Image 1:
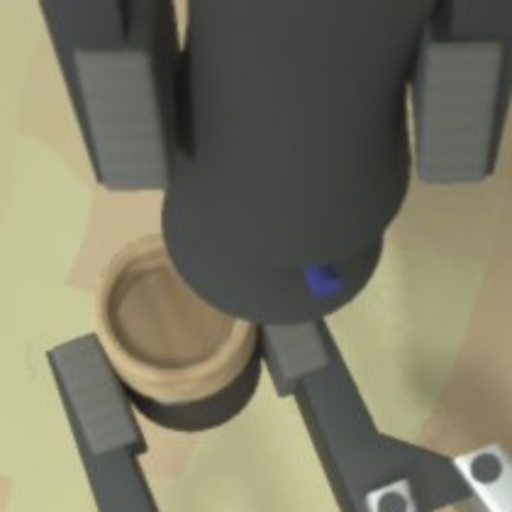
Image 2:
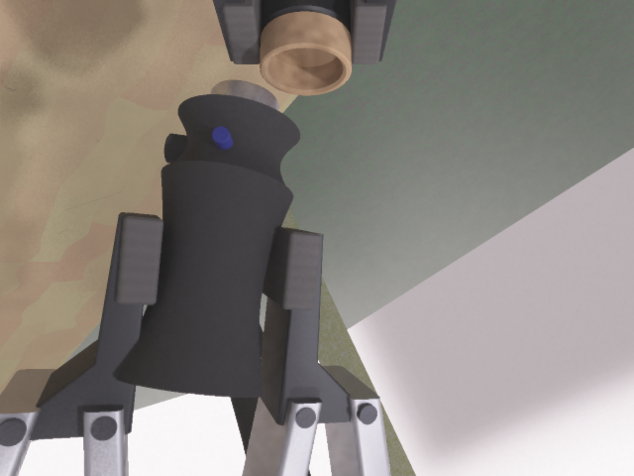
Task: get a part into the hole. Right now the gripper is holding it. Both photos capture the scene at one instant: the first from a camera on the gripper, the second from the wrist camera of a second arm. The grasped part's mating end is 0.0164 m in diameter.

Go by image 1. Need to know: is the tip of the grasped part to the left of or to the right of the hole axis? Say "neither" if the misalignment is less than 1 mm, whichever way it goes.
Right

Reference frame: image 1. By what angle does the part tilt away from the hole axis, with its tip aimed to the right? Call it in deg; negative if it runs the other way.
-8
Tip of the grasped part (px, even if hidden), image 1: (269, 253)
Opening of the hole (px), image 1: (172, 303)
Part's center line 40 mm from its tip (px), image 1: (298, 51)
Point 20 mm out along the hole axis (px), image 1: (150, 234)
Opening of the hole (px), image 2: (305, 72)
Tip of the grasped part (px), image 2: (245, 98)
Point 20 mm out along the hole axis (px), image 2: (305, 147)
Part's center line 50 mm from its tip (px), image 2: (206, 306)
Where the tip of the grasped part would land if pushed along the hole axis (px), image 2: (246, 67)
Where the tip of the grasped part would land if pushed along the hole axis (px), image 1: (272, 281)

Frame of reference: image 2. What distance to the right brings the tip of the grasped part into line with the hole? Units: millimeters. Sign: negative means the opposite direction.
14.5
